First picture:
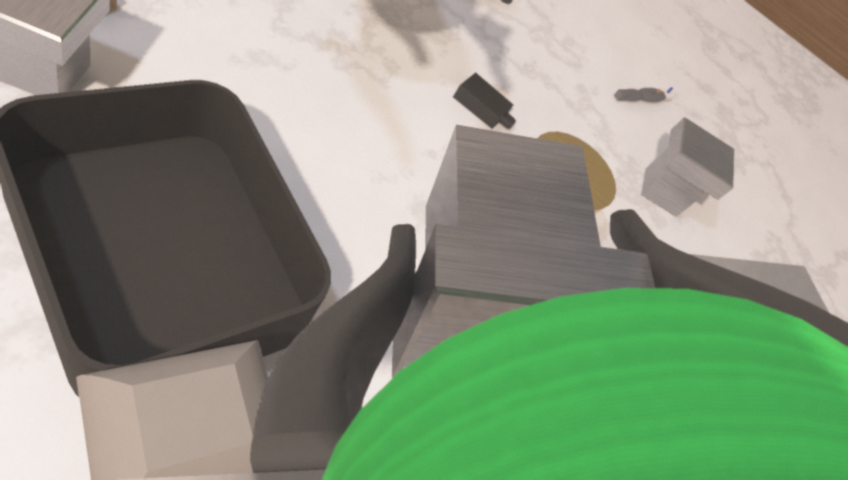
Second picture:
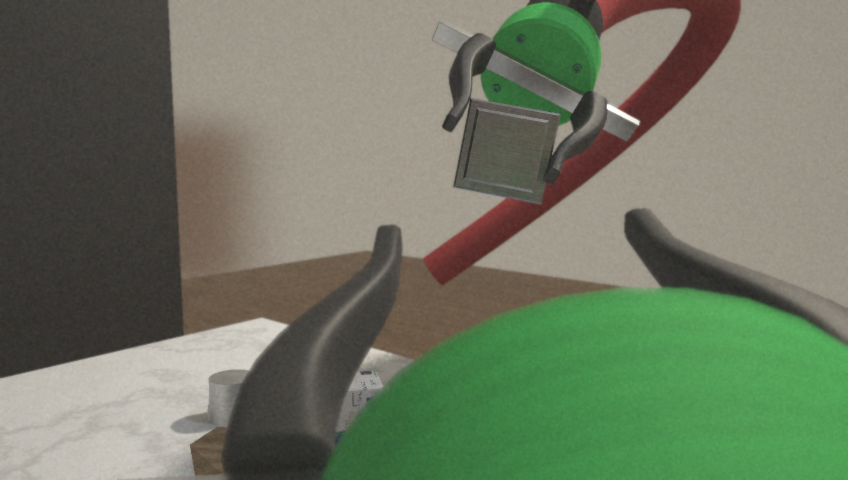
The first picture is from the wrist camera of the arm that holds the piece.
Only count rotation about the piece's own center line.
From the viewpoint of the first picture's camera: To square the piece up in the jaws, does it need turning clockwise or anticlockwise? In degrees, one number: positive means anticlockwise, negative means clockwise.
+16.7
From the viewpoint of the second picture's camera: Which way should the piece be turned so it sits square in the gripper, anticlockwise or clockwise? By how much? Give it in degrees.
Clockwise, 16.7 degrees
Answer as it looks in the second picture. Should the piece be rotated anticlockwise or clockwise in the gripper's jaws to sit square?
Clockwise
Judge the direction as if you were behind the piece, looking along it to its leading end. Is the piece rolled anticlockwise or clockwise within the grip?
Clockwise
